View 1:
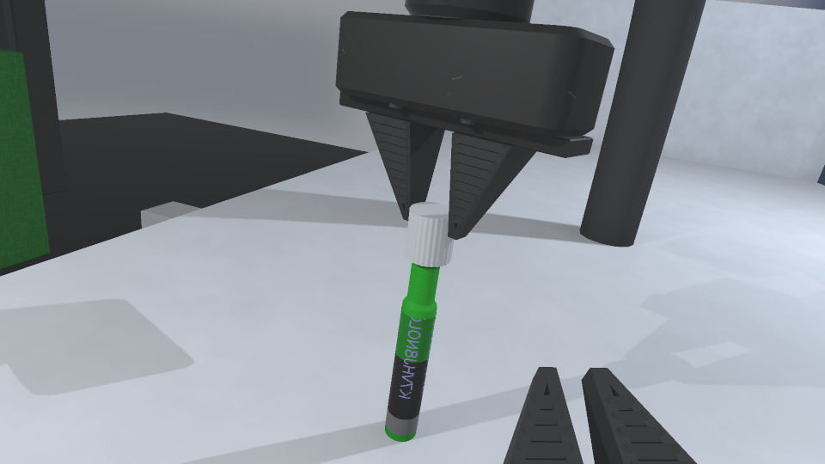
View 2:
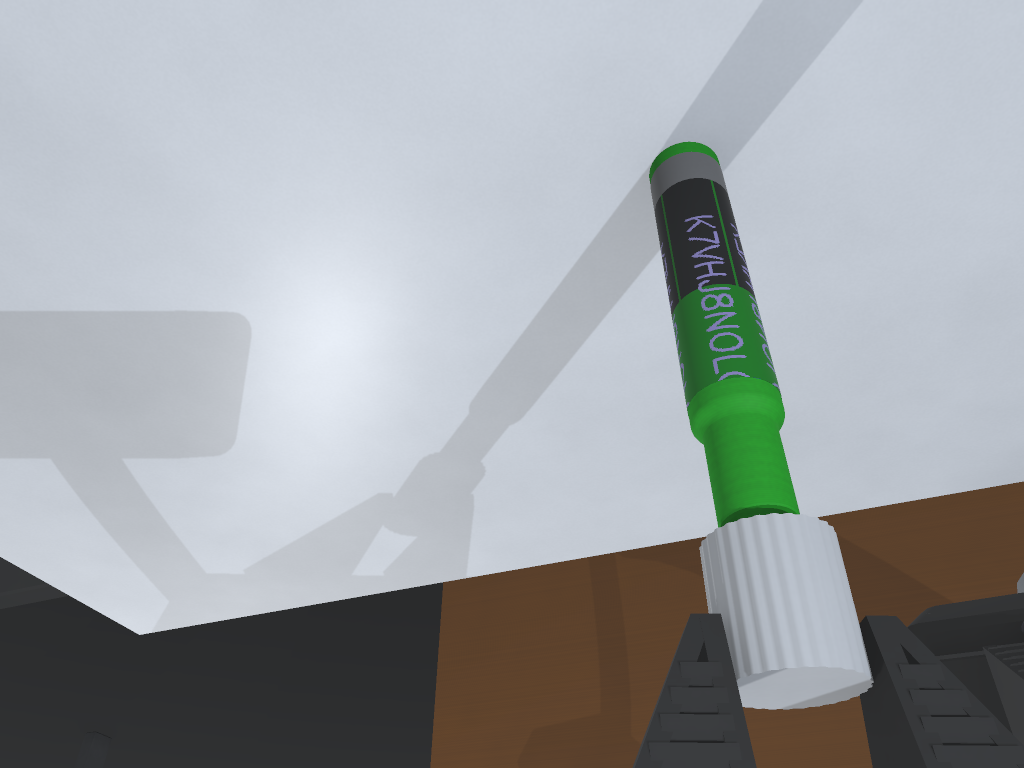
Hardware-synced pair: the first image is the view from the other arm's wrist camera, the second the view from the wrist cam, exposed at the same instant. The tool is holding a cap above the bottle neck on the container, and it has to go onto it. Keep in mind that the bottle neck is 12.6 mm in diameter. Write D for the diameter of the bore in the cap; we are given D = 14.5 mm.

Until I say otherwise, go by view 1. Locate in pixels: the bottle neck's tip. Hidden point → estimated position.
[426, 263]

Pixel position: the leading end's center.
[428, 256]

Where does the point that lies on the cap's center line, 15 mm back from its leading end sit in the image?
[432, 224]

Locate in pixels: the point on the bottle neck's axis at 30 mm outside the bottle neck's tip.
[436, 197]

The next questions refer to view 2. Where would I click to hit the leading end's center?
[766, 543]

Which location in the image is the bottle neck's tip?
[759, 525]

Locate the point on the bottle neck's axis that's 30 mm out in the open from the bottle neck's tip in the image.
[802, 724]

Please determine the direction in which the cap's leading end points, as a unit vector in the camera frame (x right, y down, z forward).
[0.00, -0.80, 0.60]

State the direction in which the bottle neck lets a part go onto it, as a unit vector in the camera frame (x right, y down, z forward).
[0.01, -0.76, 0.65]

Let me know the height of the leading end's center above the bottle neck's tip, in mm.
3.3

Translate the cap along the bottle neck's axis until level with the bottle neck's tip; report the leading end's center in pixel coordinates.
[762, 524]

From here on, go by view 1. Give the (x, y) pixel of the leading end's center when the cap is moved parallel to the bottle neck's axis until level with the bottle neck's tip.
[427, 263]

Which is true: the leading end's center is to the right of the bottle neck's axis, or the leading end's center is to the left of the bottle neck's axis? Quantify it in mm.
0.4 mm right

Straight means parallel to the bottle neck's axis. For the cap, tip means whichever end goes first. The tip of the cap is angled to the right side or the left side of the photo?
It is angled to the right side.

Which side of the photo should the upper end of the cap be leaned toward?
The right.

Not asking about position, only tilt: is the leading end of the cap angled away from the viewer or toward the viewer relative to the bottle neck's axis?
Away

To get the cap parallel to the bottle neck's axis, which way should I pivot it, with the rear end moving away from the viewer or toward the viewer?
Away

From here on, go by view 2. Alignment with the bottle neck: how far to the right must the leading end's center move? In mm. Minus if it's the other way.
-0.5
